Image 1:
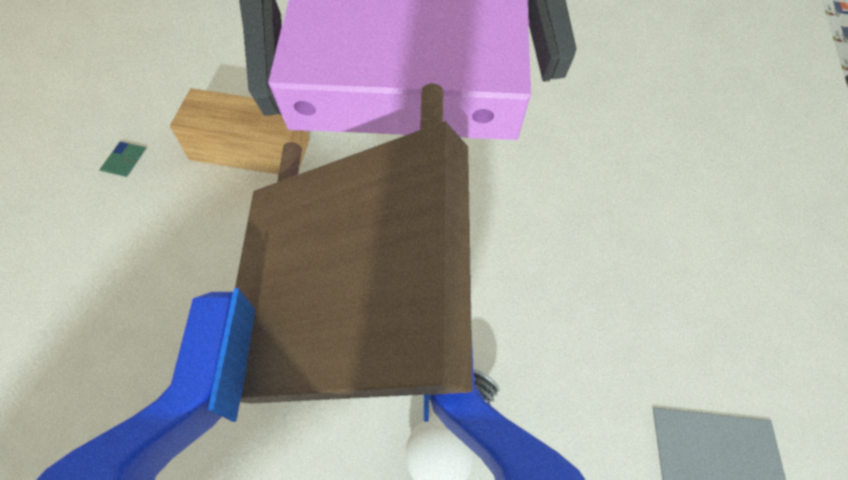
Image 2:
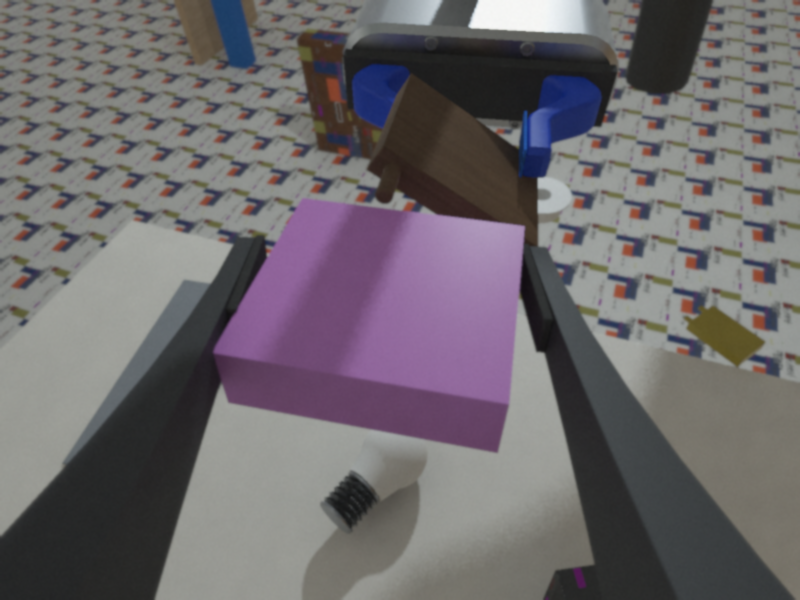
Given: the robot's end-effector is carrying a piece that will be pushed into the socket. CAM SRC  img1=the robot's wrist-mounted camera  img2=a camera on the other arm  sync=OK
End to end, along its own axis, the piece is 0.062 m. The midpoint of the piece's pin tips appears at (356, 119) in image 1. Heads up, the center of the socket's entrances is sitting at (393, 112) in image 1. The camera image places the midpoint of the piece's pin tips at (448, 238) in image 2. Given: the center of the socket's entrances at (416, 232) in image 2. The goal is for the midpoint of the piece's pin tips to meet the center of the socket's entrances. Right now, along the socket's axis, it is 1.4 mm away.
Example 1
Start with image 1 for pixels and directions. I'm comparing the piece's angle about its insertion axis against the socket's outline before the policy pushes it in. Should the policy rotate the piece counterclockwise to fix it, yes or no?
No.
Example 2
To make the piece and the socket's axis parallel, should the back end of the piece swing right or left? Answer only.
left
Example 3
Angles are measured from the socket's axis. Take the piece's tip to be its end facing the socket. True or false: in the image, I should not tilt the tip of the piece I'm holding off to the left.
True
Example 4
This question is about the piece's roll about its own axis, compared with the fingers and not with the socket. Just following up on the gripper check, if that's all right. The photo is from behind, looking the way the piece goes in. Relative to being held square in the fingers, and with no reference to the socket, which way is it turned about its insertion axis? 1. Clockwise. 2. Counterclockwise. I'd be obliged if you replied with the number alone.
2
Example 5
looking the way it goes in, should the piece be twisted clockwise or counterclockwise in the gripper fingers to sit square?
clockwise
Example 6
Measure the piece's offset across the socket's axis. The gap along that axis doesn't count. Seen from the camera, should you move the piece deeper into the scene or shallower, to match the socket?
Shallower
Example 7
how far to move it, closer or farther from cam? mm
closer, 3.1 mm
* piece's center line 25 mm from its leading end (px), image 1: (347, 214)
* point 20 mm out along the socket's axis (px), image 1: (385, 186)
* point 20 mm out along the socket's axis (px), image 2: (428, 191)
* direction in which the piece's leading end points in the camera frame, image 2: [-0.17, 0.68, -0.71]
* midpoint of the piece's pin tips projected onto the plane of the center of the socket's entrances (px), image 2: (448, 242)
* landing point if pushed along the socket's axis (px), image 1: (357, 115)
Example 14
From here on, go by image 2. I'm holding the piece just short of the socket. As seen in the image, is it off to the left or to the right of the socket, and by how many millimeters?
To the right, 8.8 mm
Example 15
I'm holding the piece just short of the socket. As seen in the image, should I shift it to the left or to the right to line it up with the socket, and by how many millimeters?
To the left, 8.8 mm
